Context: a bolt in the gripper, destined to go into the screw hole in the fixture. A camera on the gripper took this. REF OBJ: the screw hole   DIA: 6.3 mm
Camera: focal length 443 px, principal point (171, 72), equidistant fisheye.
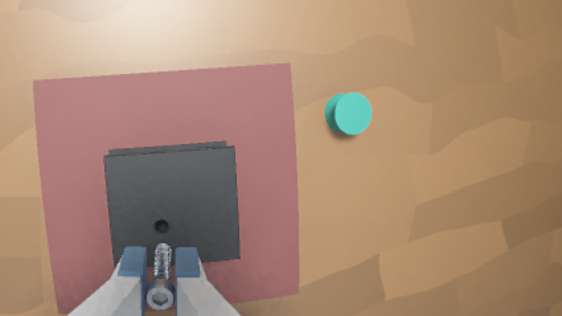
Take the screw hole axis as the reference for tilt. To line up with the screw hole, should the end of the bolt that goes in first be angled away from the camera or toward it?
away
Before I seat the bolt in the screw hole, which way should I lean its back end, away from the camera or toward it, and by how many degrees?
Toward the camera, by 4 degrees.
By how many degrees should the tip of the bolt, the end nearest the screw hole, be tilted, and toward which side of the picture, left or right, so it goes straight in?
3° to the left
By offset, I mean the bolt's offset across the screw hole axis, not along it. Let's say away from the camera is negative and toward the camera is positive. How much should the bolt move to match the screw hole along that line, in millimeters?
-2.9 mm
